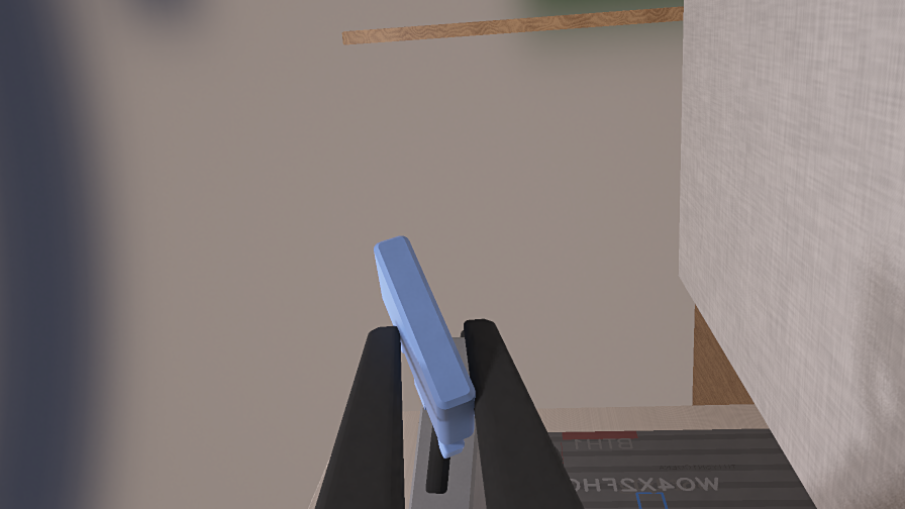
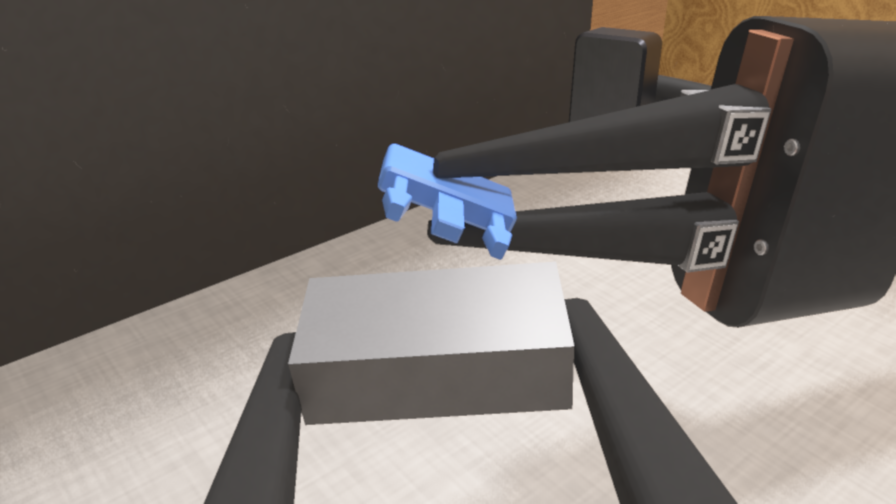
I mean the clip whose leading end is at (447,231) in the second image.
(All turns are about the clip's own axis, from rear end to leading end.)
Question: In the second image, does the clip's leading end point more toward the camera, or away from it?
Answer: toward

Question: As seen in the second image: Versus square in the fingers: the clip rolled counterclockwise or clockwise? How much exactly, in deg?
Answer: clockwise, 17°
